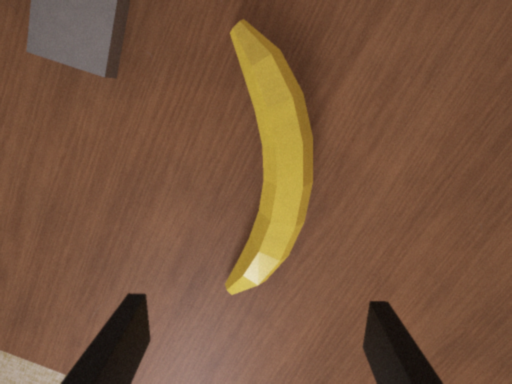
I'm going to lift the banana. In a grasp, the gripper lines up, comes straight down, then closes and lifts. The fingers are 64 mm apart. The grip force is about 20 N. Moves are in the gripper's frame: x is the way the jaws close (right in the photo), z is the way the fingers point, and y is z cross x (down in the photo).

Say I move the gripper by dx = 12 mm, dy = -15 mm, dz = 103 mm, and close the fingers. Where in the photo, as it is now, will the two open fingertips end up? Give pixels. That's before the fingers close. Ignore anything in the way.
[226, 178] and [334, 181]

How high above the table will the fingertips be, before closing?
14 mm

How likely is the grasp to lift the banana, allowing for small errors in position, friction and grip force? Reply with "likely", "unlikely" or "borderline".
borderline
